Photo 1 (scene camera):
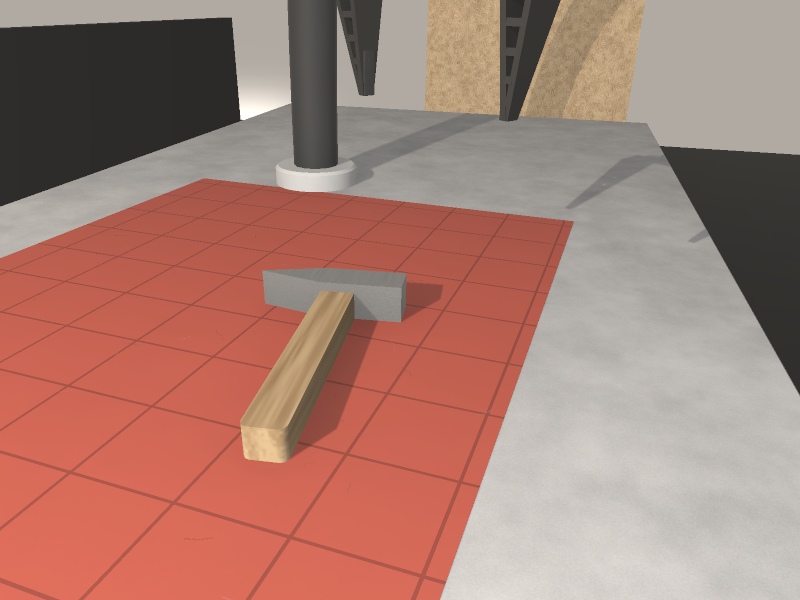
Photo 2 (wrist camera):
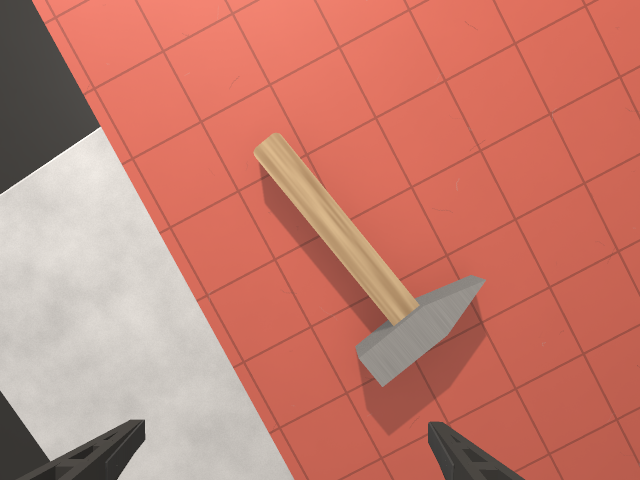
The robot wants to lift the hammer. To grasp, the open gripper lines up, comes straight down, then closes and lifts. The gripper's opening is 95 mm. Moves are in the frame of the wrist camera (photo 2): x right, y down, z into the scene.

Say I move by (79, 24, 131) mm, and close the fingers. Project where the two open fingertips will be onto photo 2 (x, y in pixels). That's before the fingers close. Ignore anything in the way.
(349, 369) and (489, 370)

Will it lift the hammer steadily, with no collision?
No.
